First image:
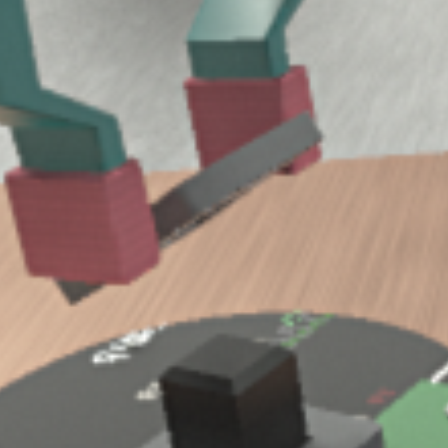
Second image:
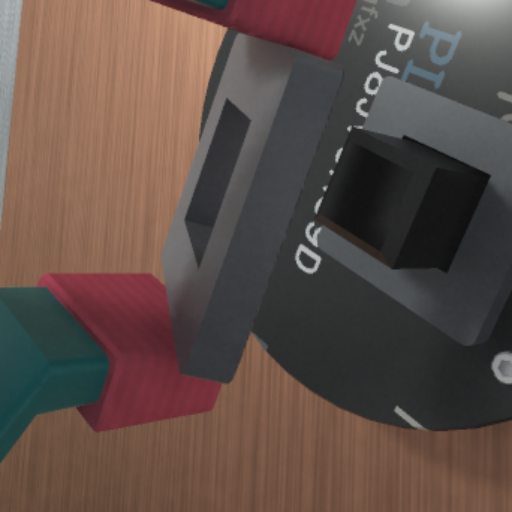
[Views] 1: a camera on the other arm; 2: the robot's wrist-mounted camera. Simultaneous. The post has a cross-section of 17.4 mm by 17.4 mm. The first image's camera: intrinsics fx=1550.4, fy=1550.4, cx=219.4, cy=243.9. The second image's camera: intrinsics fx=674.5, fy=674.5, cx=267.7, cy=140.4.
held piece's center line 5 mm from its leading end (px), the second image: [218, 177]
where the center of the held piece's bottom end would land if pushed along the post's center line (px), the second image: [362, 199]
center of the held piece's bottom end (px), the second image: [254, 187]
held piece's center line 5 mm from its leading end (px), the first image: [182, 197]
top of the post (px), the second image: [364, 194]
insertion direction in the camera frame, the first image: [0.15, 0.92, 0.37]
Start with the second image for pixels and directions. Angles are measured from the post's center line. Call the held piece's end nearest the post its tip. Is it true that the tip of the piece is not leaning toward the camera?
No
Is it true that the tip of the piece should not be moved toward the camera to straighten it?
Yes
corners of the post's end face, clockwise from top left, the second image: [349, 140], [413, 172], [380, 251], [319, 213]
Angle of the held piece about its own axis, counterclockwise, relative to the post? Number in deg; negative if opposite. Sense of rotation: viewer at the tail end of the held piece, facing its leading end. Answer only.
+3
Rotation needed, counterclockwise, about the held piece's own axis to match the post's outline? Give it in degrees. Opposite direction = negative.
-3
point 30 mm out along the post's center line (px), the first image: [197, 195]
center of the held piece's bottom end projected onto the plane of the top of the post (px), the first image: [222, 357]
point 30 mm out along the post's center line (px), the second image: [231, 178]
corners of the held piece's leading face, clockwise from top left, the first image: [67, 310], [198, 215], [329, 135], [198, 228]
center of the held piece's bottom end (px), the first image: [198, 222]
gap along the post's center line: 25 mm
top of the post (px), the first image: [225, 355]
